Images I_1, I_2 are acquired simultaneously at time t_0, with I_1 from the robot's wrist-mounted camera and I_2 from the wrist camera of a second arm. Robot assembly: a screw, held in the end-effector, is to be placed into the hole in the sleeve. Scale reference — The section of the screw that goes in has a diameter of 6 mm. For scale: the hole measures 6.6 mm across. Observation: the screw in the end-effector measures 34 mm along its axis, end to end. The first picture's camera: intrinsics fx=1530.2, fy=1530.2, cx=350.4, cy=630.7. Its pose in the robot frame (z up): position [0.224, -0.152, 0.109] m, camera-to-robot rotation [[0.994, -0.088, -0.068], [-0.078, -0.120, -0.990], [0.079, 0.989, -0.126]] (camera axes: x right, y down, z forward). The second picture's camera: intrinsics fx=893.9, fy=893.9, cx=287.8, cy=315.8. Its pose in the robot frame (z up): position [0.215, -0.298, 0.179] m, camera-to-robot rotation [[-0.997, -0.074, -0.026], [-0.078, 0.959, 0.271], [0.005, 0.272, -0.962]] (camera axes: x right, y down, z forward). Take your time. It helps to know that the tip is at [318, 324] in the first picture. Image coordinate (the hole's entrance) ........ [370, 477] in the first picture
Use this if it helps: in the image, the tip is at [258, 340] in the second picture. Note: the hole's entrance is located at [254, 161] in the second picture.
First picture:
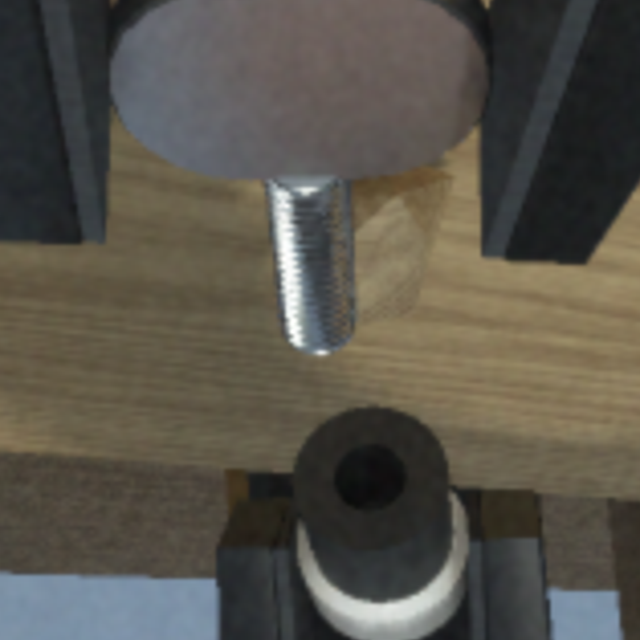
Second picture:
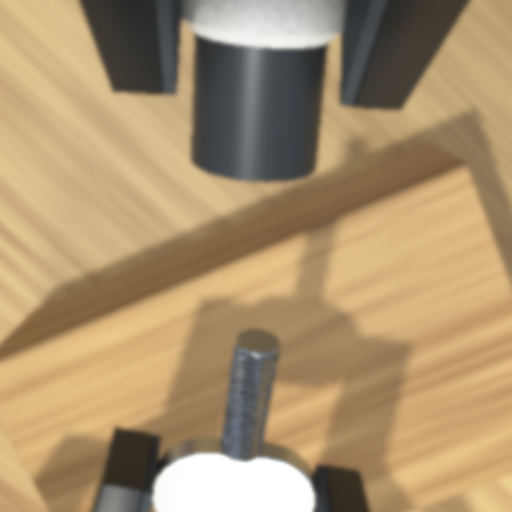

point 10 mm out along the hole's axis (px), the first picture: [360, 429]
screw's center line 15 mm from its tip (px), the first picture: [308, 191]
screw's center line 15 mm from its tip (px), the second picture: [243, 431]
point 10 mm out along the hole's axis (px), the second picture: [248, 244]
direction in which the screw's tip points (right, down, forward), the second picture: [0.15, -0.83, -0.53]
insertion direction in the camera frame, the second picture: [0.08, -0.89, -0.45]
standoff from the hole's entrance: 24.0 mm
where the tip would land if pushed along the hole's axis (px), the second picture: [271, 157]
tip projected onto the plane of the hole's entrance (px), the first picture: [347, 456]
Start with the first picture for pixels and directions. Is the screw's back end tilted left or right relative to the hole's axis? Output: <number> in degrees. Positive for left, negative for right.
-5
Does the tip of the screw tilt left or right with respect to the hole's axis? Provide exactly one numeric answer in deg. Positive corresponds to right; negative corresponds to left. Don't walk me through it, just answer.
-5
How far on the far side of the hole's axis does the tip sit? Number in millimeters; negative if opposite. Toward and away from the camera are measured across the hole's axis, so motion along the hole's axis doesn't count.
2.5
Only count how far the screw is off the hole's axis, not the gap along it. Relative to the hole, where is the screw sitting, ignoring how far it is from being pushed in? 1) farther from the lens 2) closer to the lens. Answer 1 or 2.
1
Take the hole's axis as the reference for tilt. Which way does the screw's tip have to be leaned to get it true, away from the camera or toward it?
Away
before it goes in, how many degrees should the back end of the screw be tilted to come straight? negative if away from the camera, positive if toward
+5°
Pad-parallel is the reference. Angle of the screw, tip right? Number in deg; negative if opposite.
6
